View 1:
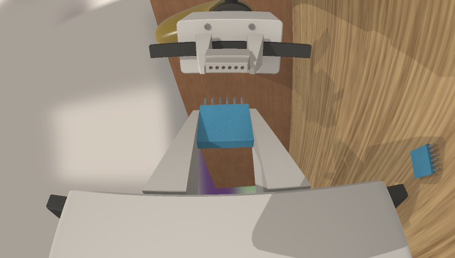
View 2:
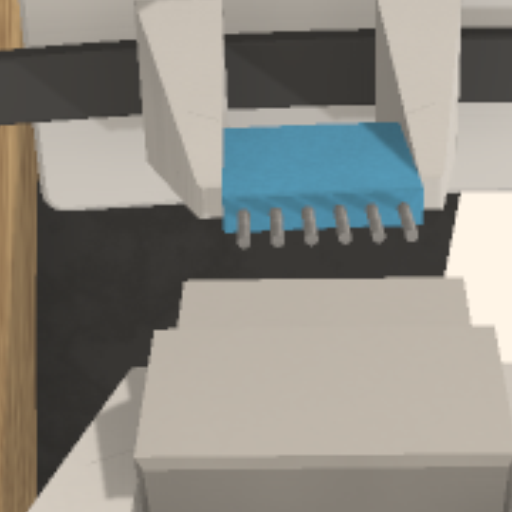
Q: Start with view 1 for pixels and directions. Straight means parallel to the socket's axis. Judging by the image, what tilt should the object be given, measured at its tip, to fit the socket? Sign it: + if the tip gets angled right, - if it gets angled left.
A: 5°
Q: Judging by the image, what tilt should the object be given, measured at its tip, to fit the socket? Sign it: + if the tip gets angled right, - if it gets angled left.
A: 5°
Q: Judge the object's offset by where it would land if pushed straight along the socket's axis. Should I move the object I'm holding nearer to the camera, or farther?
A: I should move it nearer.
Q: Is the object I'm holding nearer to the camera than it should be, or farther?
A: It's farther than it should be.
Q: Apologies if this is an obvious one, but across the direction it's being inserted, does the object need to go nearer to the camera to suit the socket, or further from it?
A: nearer
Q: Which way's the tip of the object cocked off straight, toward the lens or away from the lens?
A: Toward
